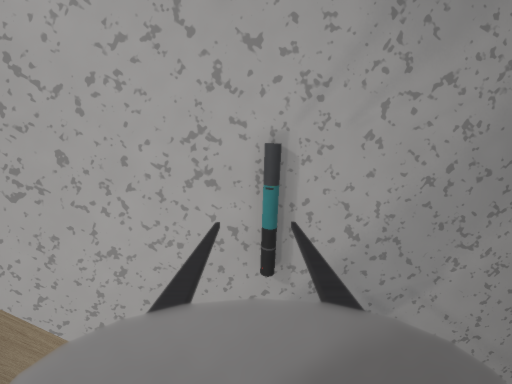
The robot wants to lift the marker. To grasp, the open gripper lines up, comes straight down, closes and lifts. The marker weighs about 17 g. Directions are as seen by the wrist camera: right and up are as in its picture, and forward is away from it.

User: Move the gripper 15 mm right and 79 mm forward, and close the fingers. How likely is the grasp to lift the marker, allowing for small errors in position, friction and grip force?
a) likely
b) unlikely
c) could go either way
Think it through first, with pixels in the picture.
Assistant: Open fingertips: [247, 212] and [293, 212]
Their height above the table: 7 mm
Way in: clear.
The fingers overlap it by 9 mm from their tips.
Width at the pads: 15 mm
Once gripped, the pads press on it head-on.
Weight: about 17 g
Center of mass: [270, 212], 1 mm horizontally from the middle of where it's gripped
The pads can hold that.
Answer: a
